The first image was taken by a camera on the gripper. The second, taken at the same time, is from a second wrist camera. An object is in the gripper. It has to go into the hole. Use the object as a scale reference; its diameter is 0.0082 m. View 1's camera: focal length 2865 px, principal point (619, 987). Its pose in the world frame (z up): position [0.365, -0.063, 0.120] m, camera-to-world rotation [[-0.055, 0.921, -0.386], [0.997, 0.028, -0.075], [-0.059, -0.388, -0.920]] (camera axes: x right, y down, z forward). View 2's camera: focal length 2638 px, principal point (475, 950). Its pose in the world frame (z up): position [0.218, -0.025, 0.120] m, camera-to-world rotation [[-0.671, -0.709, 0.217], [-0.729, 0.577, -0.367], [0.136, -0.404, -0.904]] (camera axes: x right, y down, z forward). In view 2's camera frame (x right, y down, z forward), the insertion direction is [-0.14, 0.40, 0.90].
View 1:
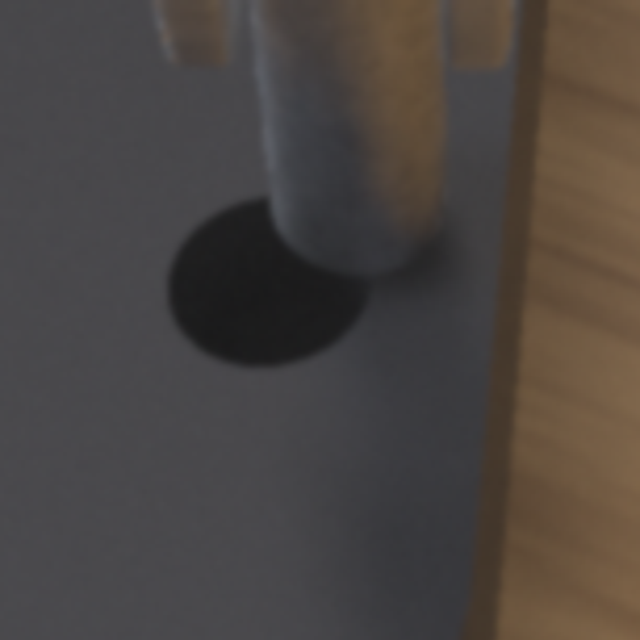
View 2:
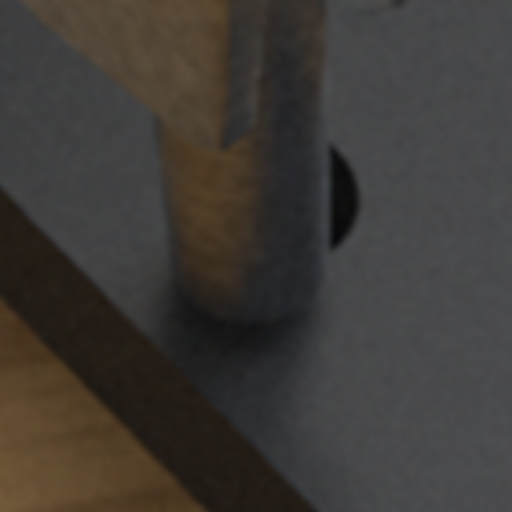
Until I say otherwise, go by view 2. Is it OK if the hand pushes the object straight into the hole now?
Not yet. Tilt the object's tail end 5° right and 3° away from the camera, pivoting on its bottom. Shift the object 5 mm away from the camera. Then slide it straight in.
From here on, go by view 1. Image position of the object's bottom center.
(359, 201)
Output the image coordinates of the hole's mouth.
(270, 280)
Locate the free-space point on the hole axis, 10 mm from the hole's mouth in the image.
(231, 141)
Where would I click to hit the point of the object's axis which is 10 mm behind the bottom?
(350, 60)
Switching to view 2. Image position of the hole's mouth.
(266, 192)
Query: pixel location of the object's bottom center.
(249, 254)
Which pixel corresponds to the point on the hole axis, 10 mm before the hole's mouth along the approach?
(279, 57)
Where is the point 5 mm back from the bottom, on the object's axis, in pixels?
(245, 193)
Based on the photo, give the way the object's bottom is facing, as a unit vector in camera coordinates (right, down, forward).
[-0.04, 0.36, 0.93]
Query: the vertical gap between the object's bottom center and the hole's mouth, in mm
2 mm
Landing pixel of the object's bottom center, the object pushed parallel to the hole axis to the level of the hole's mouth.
(247, 274)
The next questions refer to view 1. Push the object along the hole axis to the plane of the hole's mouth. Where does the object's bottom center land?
(364, 222)
